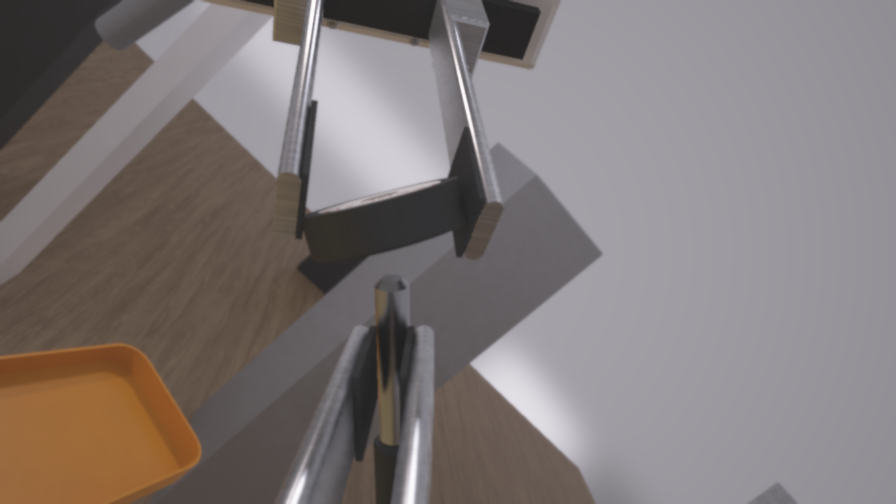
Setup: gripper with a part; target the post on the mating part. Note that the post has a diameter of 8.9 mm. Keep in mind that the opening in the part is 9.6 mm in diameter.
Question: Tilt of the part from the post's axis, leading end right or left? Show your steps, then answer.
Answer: Leading end at (391, 239)
10 mm back along its center line: (380, 200)
If it were straight, that would be at (390, 200)
The difference has a component of 9.6 px left
At about 4.08 px/mm, that's 9.6 / 4.08 = 2.4 mm
Its tail end leans asin(2.4 / 10) = 14° that way, so its leading end points right
Answer: right
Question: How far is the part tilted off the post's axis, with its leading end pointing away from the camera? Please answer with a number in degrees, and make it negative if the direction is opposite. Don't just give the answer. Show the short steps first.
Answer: Leading end at (391, 239)
10 mm back along its center line: (380, 200)
If it were straight, that would be at (390, 200)
The difference has a component of 1.8 px farther from the camera
At about 1.02 px/mm, that's 1.8 / 1.02 = 1.8 mm
Its tail end leans asin(1.8 / 10) = 10° that way, so its leading end points closer to the camera
Answer: -10
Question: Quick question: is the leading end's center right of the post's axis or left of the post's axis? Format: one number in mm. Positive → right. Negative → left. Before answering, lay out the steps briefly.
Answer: Leading end at (391, 239), post at (391, 278)
Gap along the axis ≈ 10.5 mm
Pushed straight on, it lands at (392, 277)
Its miss has a component of 0.3 px right
Scale that way ≈ 3.91 px/mm
Offset = 0.3 / 3.91 = 0.1 mm
Answer: +0.1
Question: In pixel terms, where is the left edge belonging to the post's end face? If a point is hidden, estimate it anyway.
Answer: (381, 278)
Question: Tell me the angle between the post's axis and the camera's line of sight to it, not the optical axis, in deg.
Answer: 68
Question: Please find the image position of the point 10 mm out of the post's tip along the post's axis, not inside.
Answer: (391, 241)
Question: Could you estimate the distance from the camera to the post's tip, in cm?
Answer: 14.5 cm
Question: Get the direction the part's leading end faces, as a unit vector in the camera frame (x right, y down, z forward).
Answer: [0.24, 0.96, 0.17]
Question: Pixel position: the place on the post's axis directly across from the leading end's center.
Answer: (391, 239)
